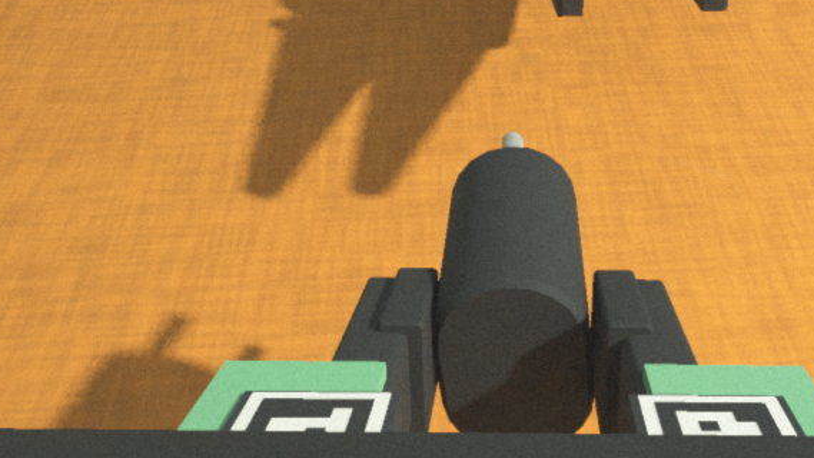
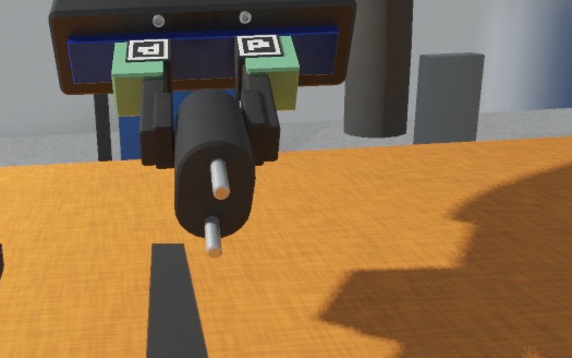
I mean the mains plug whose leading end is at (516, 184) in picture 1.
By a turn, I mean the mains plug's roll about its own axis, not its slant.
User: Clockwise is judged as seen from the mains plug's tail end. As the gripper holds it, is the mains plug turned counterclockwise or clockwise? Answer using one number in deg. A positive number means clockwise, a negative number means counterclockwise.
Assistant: -6

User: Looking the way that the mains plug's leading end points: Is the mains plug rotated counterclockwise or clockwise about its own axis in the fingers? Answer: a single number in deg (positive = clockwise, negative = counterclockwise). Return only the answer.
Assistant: -6

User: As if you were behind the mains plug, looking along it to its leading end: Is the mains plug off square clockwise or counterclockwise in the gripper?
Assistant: Counterclockwise

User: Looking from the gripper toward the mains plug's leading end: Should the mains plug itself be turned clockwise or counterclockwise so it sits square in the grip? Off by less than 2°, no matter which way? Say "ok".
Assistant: Clockwise
